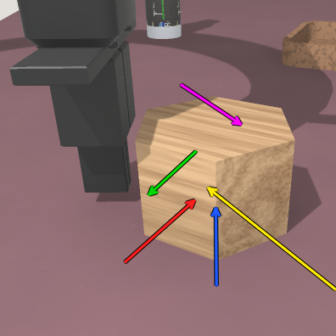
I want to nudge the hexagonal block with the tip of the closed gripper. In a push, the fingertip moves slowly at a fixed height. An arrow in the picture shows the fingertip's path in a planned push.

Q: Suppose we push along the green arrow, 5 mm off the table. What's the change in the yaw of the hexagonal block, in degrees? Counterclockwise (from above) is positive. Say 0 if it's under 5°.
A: 40
